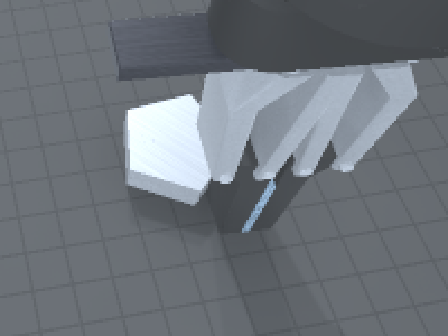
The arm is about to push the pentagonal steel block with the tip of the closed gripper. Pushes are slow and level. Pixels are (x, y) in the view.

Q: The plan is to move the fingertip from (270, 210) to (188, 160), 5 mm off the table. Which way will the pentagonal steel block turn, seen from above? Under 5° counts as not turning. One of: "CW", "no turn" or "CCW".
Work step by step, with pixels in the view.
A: In the view, it goes mostly left.
The center of mass is at (174, 148).
The push's line passes through the center of mass.
Pushing left, through the center of mass, slides it with almost no turn.
Answer: no turn
